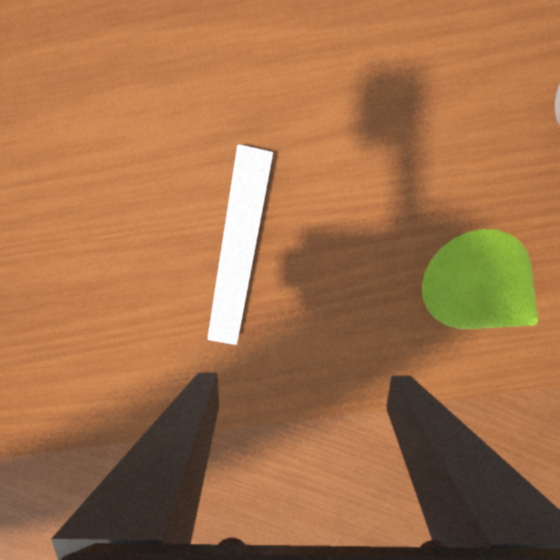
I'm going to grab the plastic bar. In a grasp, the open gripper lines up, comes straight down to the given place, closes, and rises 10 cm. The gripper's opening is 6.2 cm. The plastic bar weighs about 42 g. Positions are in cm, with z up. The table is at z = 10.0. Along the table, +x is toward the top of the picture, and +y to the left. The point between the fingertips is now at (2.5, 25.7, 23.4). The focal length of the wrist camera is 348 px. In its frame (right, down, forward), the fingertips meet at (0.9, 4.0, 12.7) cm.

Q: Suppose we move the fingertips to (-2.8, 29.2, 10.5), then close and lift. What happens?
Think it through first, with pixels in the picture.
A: Open fingertips: (205, 336) and (286, 337)
Their height above the table: 0.5 cm
Way in: clear.
The fingers overlap it by 1.2 cm from their tips.
Width at the pads: 2.0 cm
Once gripped, the pads press on it head-on.
Weight: about 42 g
Center of mass: (238, 251), 6.6 cm horizontally from the middle of where it's gripped
The pads can hold that.
Answer: It's held firmly, and lifts cleanly.

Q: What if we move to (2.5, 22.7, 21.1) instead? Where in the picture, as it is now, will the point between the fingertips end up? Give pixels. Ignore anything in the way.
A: (371, 355)

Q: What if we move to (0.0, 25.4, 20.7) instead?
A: (306, 396)

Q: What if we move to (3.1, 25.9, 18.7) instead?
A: (294, 314)

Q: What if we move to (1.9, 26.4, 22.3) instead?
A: (285, 384)
